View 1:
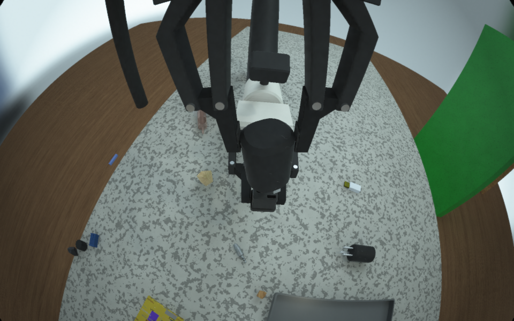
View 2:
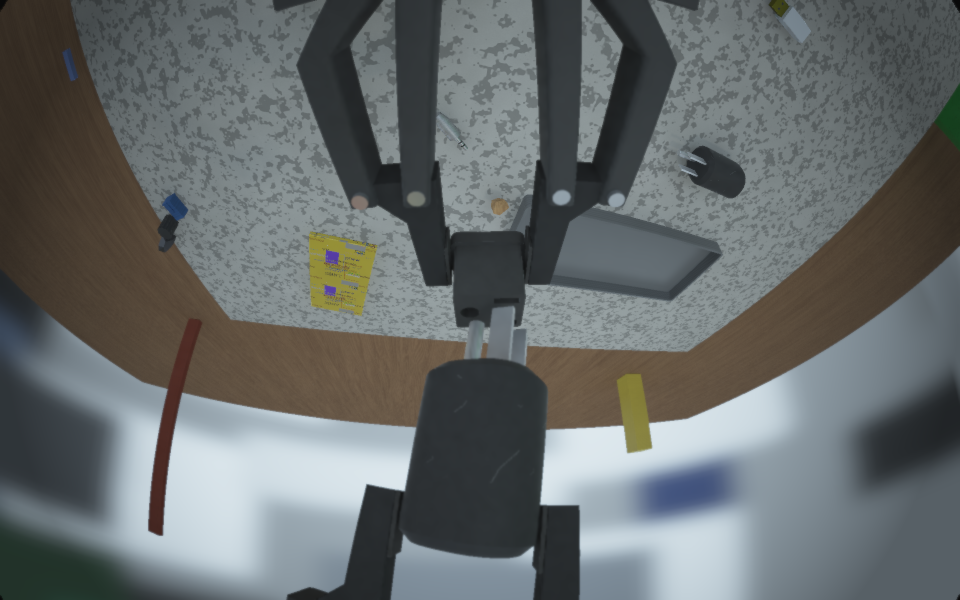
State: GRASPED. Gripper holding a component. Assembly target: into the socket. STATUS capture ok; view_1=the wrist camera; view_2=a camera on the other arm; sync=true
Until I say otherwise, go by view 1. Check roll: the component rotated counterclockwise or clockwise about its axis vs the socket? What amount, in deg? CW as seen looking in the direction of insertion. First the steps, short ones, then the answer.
Across its tip, its midline runs from (259, 191) to (276, 185)
Matched to the socket, that would run from (258, 188) to (277, 188)
So it's rolled about 23° counterclockwise
Final answer: 23 deg counterclockwise

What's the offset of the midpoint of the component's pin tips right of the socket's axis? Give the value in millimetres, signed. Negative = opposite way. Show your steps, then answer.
Tip at (268, 188), socket at (265, 189)
Gap along the axis ≈ 3.1 mm
Pushed straight in, it lands at (267, 190)
Its miss has a component of 1.9 px right
Scale that way ≈ 1.14 px/mm
Offset = 1.9 / 1.14 = 1.7 mm
Final answer: 1.7
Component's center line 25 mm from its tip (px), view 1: (267, 171)
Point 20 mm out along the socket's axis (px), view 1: (268, 177)
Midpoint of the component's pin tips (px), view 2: (495, 321)
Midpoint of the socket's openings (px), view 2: (489, 312)
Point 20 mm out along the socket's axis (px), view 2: (490, 373)
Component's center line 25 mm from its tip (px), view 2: (485, 399)
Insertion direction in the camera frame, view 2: [-0.01, -0.84, 0.55]
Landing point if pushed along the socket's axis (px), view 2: (494, 312)
